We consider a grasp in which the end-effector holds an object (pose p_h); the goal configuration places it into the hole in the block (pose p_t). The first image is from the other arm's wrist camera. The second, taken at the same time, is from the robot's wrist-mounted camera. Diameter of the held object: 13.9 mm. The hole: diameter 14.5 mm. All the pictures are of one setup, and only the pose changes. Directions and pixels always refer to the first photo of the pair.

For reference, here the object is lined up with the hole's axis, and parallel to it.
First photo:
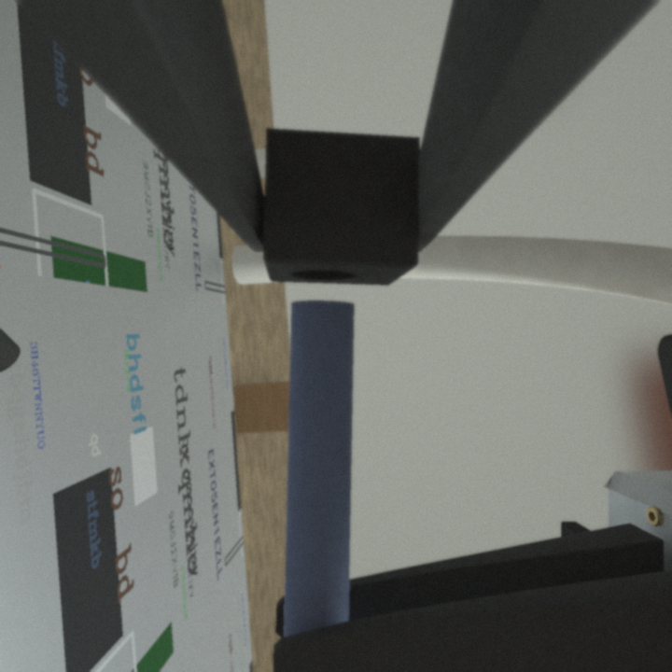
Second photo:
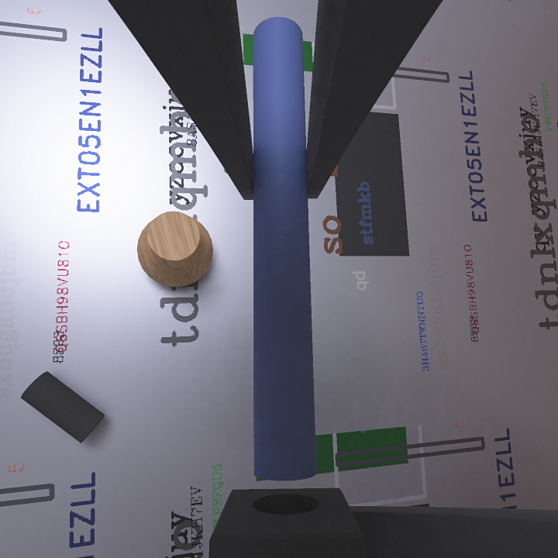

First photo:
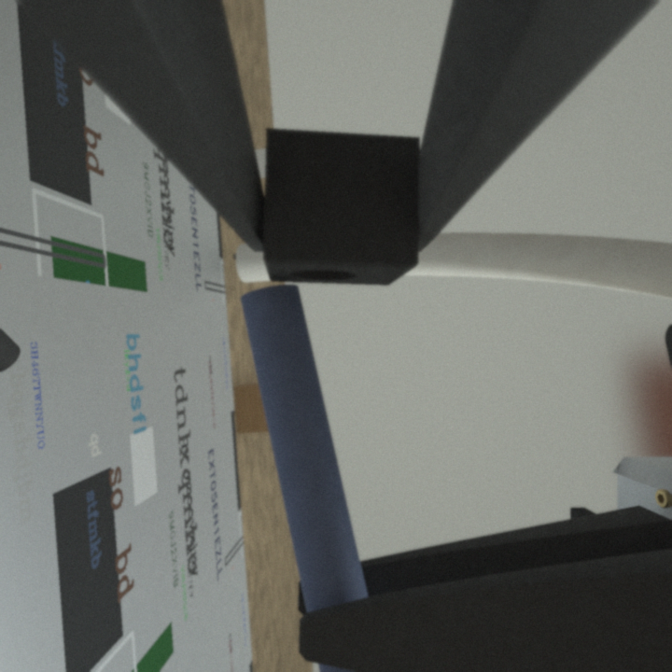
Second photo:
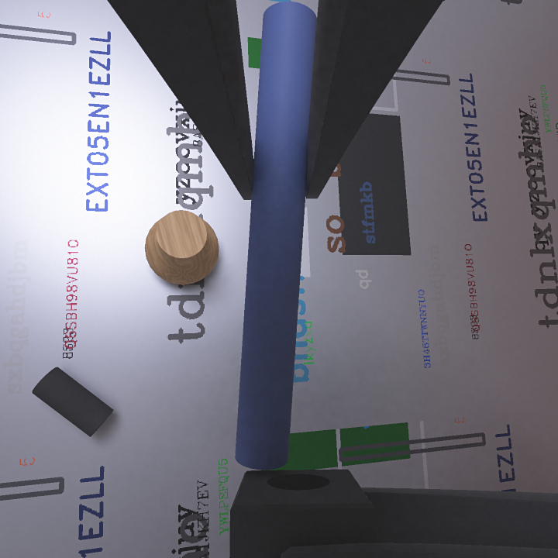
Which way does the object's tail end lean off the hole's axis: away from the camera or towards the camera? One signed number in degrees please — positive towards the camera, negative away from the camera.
5

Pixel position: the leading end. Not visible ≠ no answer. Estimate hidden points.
(269, 292)

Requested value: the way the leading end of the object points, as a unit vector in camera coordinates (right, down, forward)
[-0.22, -0.97, 0.09]

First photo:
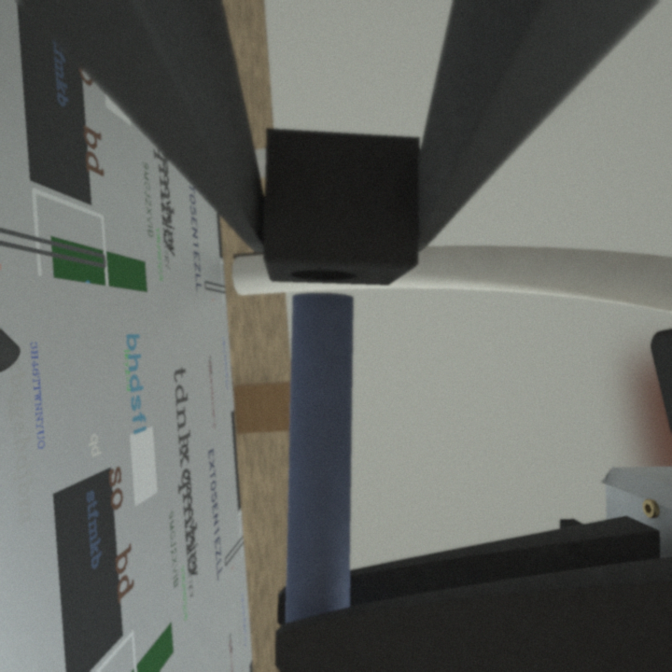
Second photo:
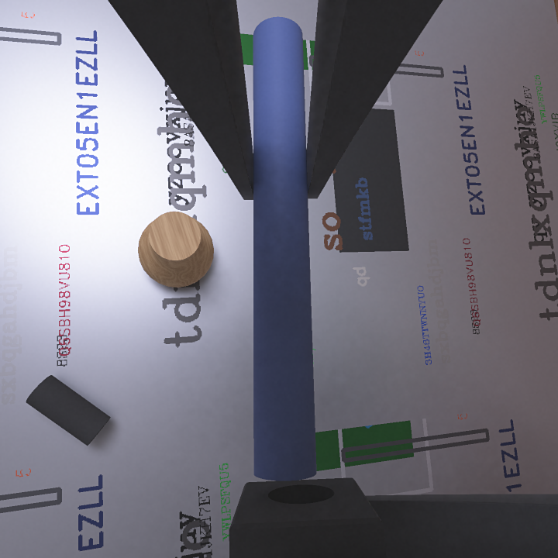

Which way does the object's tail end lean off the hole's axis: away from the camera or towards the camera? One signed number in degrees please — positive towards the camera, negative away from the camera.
2

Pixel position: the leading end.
(323, 297)

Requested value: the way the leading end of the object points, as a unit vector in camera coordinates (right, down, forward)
[0.02, -1.00, 0.06]

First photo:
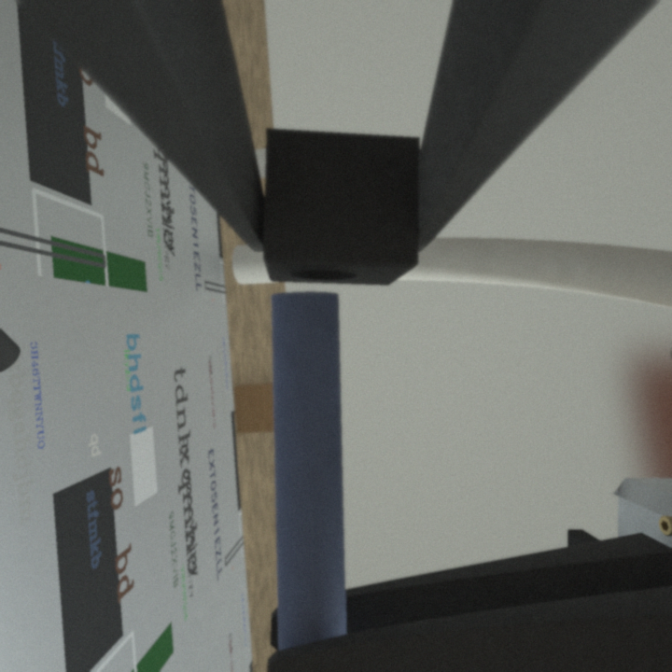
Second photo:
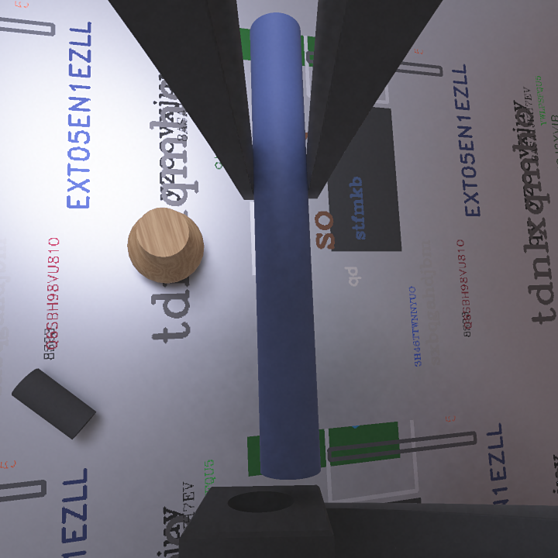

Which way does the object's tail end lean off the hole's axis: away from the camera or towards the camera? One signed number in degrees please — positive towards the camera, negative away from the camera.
-1

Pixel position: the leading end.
(305, 295)

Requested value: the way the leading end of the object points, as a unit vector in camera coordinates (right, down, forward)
[-0.02, -1.00, 0.01]

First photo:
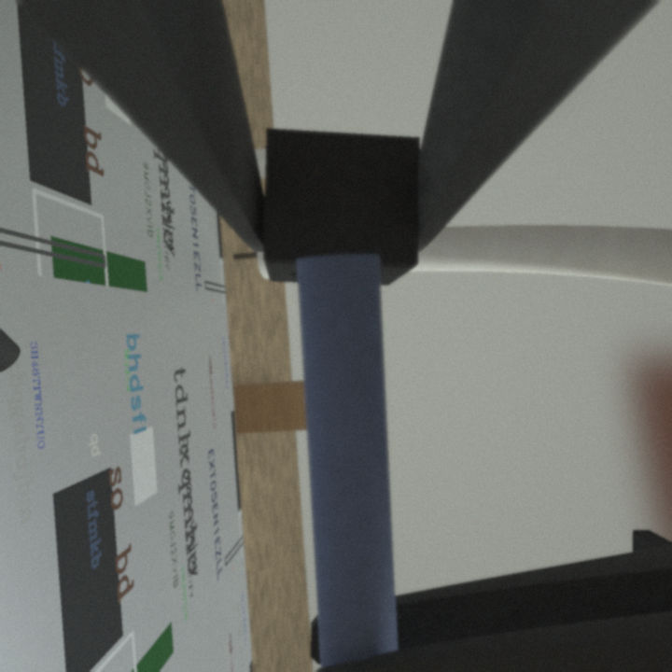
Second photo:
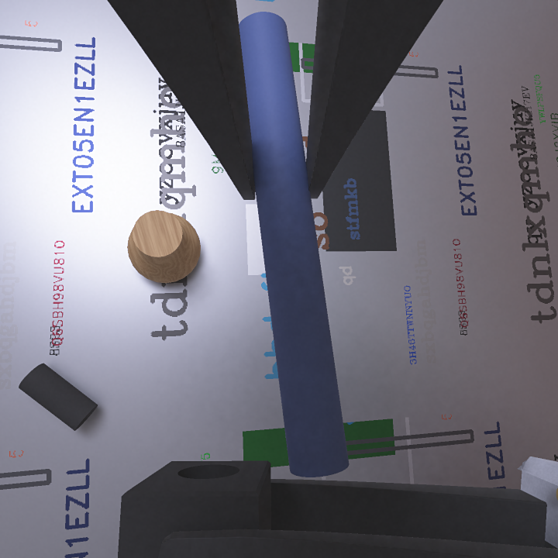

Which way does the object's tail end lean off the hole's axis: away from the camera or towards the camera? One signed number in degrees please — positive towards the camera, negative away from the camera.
-6

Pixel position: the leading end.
(337, 258)

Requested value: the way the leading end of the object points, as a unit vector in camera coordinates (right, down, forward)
[-0.05, -1.00, -0.08]
